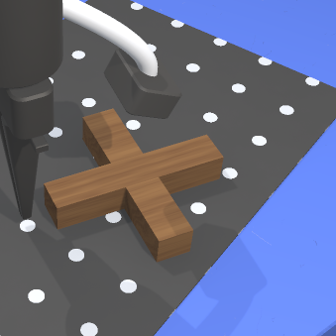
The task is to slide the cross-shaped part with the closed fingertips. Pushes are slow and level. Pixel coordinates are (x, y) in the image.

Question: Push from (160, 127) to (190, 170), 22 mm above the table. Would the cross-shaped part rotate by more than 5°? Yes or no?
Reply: Yes
